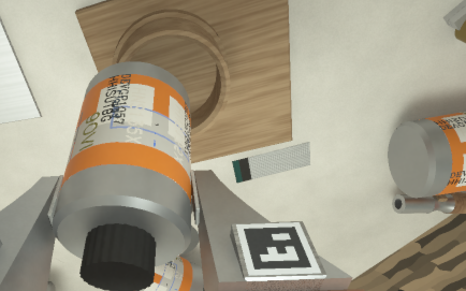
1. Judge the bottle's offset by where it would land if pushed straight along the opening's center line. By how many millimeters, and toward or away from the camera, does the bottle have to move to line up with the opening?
3 mm away from the camera.

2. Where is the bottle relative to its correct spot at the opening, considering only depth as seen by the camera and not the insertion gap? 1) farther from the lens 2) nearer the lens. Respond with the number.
2

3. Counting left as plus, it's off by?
15 mm

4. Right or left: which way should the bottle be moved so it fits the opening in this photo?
right

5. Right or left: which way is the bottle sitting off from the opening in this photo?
left

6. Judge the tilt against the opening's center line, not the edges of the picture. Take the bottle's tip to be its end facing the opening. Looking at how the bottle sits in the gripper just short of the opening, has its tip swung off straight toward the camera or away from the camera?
Its tip has swung 13° toward the camera.

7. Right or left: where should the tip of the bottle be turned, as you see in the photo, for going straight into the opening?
left

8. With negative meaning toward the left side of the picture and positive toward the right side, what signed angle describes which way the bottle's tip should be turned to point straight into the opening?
-4°
